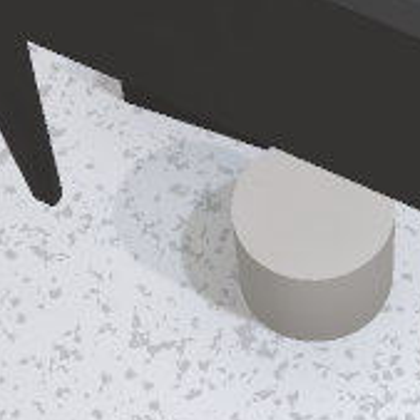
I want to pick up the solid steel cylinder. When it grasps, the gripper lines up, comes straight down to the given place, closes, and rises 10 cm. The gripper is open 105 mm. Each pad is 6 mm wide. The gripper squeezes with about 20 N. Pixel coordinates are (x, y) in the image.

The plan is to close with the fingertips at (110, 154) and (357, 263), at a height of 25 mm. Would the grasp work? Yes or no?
No
